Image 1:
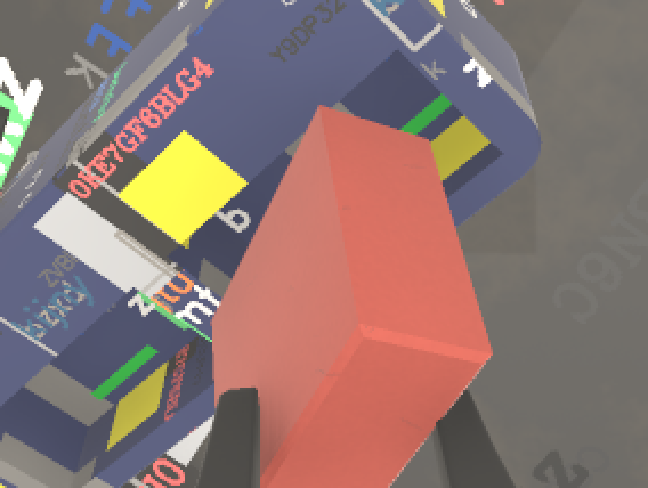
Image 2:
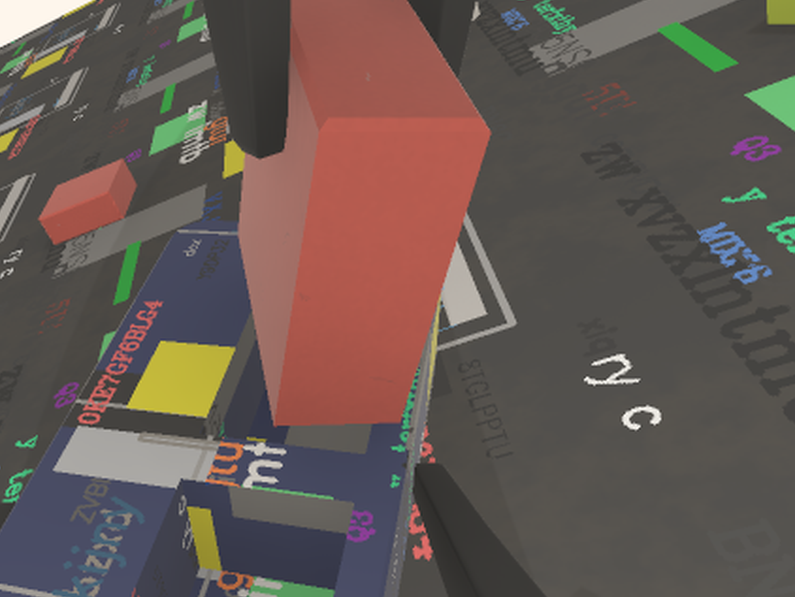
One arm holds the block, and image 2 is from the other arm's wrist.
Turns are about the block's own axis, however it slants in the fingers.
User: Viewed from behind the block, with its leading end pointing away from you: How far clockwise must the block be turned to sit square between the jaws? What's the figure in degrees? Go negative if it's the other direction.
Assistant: -28
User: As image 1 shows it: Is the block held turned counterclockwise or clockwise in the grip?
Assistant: Clockwise
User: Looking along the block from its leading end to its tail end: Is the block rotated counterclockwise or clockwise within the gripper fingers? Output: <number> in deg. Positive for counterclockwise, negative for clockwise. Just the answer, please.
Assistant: +28
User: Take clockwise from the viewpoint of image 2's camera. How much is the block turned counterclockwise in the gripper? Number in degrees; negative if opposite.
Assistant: -28
